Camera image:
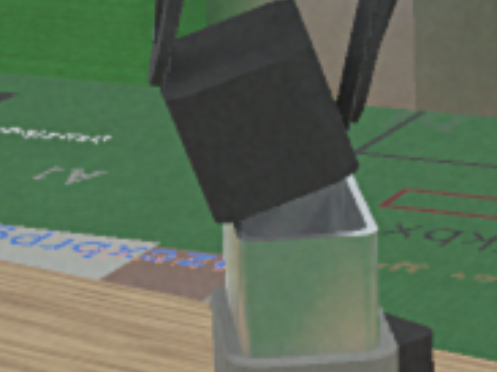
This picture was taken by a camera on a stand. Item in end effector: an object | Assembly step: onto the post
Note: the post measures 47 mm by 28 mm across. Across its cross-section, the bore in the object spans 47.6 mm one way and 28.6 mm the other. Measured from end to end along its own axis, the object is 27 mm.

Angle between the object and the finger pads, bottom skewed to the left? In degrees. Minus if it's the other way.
-33

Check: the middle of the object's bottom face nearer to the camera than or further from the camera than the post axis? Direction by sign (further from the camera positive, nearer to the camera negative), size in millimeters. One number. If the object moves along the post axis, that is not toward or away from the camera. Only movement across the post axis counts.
7

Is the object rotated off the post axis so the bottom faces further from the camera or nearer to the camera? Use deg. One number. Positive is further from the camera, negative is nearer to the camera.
1

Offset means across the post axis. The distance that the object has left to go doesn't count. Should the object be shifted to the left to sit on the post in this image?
No

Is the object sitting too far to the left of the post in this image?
Yes

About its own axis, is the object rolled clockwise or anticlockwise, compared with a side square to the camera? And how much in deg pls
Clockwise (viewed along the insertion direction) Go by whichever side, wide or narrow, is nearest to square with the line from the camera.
Clockwise, 1°
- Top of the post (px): (296, 205)
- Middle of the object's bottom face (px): (279, 167)
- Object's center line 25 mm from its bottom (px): (235, 57)
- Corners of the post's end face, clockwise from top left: (219, 178), (349, 170), (380, 234), (238, 243)
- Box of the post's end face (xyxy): [219, 170, 380, 243]
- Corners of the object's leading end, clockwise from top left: (203, 163), (337, 110), (363, 173), (216, 230)
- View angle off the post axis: 73°
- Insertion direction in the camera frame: [0.02, 0.94, 0.34]
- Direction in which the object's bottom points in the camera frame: [0.34, 0.87, 0.35]
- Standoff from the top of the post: 6 mm
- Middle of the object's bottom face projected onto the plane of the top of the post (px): (280, 196)
